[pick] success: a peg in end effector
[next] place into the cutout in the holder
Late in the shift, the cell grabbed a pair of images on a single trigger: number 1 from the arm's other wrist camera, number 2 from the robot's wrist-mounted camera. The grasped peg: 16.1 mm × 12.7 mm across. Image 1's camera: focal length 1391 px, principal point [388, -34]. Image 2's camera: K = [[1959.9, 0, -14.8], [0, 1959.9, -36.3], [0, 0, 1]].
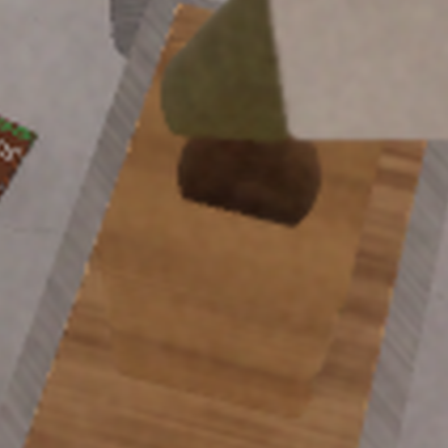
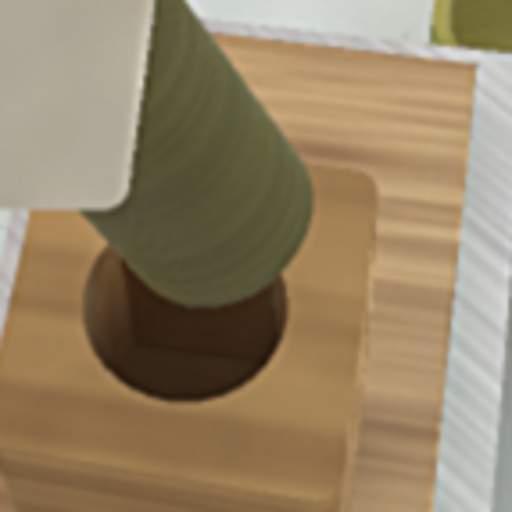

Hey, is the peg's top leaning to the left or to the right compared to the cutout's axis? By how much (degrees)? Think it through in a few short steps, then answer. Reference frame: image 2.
Tip at [218, 214]
10 mm back along its center line: [169, 155]
If it were straight, that would be at [213, 156]
The difference has a component of 43.7 px to the left
At about 13.09 px/mm, that's 43.7 / 13.09 = 3.3 mm
Its top leans asin(3.3 / 10) = 19° that way, so its tip points to the right
Answer: 19° left
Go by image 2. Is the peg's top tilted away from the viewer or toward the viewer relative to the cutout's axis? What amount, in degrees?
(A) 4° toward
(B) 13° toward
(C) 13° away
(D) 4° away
D
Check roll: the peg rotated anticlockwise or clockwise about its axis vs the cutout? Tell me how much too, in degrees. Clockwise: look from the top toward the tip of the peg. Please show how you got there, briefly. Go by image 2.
Across its tip, its midline runs from [128, 245] to [311, 182]
Matched to the cutout, that would run from [128, 216] to [312, 212]
So it's rolled about 20° anticlockwise
Answer: 20° anticlockwise
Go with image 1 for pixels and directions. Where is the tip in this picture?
[226, 100]
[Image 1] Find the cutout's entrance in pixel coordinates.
[249, 172]
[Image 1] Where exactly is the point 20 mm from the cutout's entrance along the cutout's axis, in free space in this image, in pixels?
[257, 107]
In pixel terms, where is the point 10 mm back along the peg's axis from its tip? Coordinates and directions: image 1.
[259, 71]
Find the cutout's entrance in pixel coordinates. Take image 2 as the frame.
[184, 304]
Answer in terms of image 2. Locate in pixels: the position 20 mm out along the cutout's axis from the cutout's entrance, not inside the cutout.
[172, 205]
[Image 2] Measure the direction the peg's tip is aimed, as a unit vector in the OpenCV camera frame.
[0.46, 0.54, 0.71]
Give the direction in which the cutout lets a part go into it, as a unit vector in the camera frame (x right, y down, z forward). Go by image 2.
[0.13, 0.55, 0.83]
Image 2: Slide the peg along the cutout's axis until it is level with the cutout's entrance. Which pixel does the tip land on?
[225, 310]
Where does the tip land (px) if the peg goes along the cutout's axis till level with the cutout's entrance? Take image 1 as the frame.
[221, 165]
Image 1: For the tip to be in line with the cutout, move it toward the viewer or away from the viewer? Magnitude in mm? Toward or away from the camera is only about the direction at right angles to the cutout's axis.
0.7 mm toward
